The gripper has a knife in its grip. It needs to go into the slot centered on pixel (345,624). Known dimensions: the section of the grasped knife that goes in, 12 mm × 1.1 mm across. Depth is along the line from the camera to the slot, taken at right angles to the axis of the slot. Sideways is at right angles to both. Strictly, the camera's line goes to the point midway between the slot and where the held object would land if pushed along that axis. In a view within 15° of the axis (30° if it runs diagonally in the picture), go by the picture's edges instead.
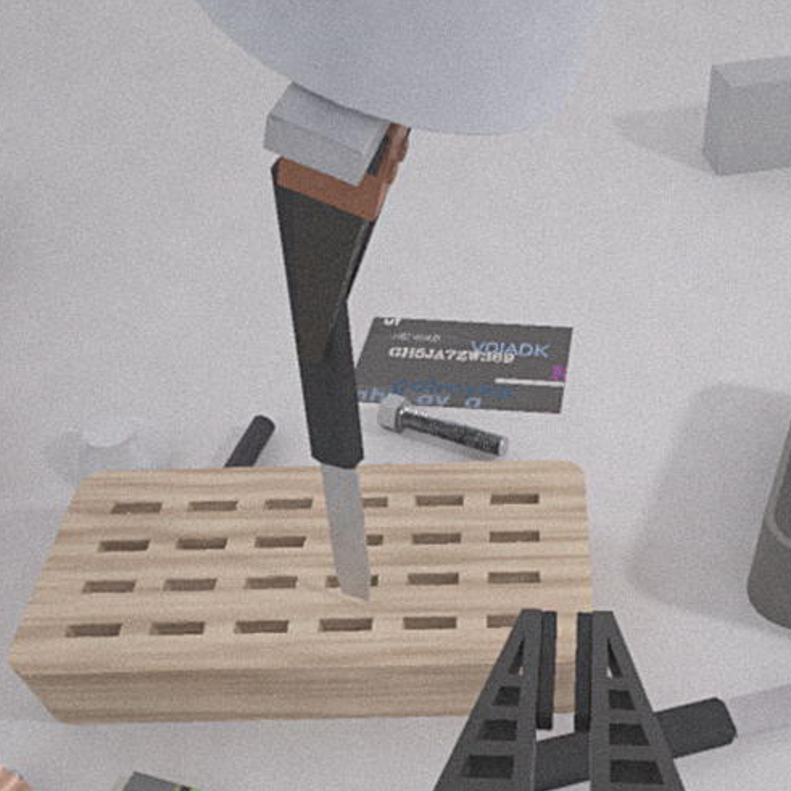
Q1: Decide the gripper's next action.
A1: Tilt the knife's tail end 8° left and 19° toward the camera, pivoting on its lower end. Twist it 29° counterclockwise, as seen from its tail end. Shift the knife 5.1 mm left and 6.6 mm toward the camera. Then push it straight in.
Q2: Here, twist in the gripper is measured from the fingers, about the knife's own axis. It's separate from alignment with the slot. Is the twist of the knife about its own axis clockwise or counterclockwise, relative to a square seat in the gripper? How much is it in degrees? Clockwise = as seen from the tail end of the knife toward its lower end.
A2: 20° clockwise
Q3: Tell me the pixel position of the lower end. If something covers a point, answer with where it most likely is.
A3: (355, 597)
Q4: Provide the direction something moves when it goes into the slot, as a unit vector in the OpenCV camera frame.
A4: [0.02, 0.62, 0.78]
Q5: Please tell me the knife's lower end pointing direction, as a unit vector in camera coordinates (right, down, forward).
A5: [0.00, 0.86, 0.52]
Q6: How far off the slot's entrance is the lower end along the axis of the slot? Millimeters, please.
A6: 2.2 mm
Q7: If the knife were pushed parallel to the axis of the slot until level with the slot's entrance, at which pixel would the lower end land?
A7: (357, 601)
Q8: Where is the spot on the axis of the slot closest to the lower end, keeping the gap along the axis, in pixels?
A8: (343, 619)
